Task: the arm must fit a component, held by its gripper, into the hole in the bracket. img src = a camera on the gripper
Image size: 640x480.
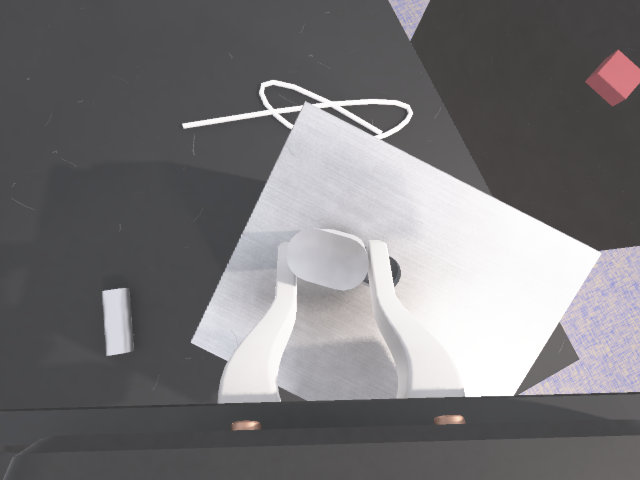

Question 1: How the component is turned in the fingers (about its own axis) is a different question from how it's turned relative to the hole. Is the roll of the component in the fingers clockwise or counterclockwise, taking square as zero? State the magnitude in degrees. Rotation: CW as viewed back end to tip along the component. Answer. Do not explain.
clockwise, 16.6°
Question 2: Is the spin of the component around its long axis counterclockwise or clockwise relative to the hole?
counterclockwise
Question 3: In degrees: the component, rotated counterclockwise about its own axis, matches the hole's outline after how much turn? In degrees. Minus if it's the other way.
-11.6
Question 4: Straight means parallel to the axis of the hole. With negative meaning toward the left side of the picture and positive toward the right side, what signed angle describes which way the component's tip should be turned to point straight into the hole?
-4.0°
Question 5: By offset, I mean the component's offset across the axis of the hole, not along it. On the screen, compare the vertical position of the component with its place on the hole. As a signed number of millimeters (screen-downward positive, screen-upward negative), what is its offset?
-9.9 mm
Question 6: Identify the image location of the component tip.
[339, 248]
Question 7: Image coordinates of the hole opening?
[374, 269]
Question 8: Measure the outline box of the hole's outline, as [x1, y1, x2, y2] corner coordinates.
[347, 246, 400, 291]
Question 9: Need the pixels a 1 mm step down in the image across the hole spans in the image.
2.4
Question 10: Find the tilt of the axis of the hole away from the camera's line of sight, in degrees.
13.0°
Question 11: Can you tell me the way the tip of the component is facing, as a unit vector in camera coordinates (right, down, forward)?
[0.11, -0.03, 0.99]
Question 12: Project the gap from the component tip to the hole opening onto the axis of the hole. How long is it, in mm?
Unclear when looking along the axis: roughly 3 to 19 mm. A look from the side would settle it.
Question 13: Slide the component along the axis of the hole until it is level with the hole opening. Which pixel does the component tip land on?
[338, 245]
